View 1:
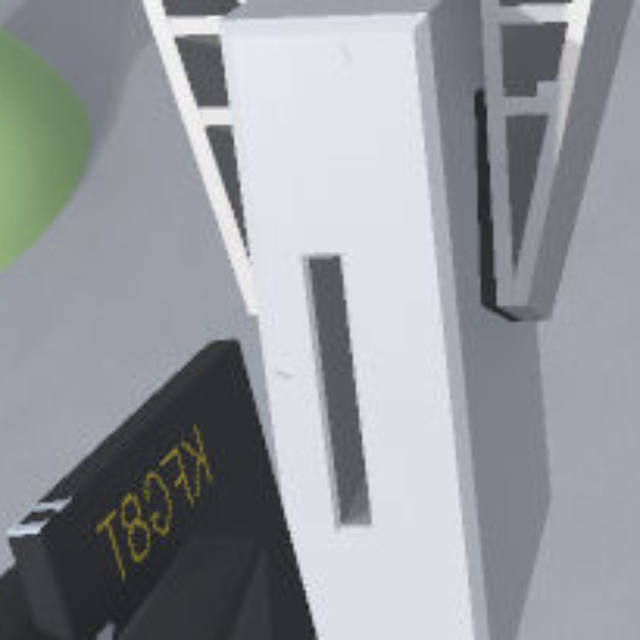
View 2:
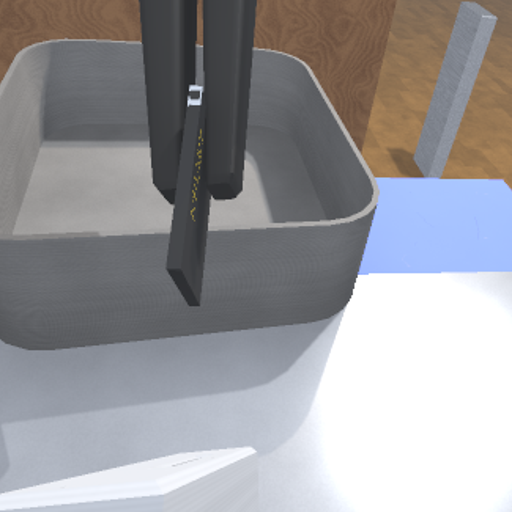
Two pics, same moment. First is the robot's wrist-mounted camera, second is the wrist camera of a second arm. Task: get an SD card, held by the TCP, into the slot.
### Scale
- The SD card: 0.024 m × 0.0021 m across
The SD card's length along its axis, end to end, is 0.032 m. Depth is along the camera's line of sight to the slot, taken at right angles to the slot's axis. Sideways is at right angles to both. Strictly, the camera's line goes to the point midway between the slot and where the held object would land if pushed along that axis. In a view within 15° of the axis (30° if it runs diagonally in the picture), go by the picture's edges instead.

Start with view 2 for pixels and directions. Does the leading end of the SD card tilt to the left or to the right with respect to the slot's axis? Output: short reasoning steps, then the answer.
Leading end at (185, 290)
30 mm back along its center line: (202, 133)
If it were straight, that would be at (187, 134)
The difference has a component of 15.7 px to the right
At about 5.52 px/mm, that's 15.7 / 5.52 = 2.8 mm
Its tail end leans asin(2.8 / 30) = 5° that way, so its leading end points to the left
Final answer: left
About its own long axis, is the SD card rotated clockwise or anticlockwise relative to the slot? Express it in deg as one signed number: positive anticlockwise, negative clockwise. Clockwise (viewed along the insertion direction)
7
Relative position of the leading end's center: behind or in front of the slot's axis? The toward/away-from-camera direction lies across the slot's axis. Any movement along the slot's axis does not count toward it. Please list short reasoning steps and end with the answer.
View 2: leading end at (185, 290), slot at (186, 460)
View 1: leading end at (266, 492), slot at (340, 396)
Let g be the gap along the axis, d the offset away from view 2's camera, and s the offset to the right in view 2
s ≈ -0.5 mm
In view 2 it looks 25.1 mm out along the axis: 1.0 g + 0.04 d = 25.1
In view 1 it looks -1.2 mm across the axis (right is positive): 0.74 d - 0.67 s = -1.2
Solving: g = 25.2 mm, d = -2.1 mm
Final answer: in front
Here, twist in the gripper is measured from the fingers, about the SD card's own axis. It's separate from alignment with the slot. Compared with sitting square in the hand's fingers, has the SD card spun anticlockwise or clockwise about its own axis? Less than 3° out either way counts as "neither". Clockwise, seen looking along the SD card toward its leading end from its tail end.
anticlockwise
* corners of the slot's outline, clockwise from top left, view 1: (307, 259), (339, 258), (371, 527), (340, 528)
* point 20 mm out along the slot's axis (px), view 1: (286, 490)
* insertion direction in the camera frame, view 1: [-0.02, -0.35, 0.94]
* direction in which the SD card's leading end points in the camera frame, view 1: [0.08, -0.35, 0.93]
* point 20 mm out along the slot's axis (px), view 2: (187, 324)
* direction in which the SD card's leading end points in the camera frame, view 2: [-0.01, 0.92, -0.39]
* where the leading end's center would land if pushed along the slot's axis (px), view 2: (182, 461)
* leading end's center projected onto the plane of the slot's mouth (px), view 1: (336, 374)
